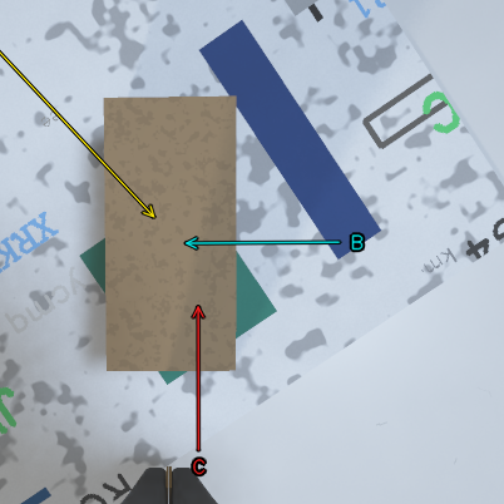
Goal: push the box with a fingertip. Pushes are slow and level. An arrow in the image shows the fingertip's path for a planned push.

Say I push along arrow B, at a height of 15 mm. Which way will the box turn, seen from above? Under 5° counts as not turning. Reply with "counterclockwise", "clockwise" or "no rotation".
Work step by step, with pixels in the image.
The push goes from (339, 242) to (186, 243).
In the image, it goes mostly left.
The center of mass is at (170, 242).
The push's line passes through the center of mass.
Pushing left, through the center of mass, slides it with almost no turn.
Answer: no rotation
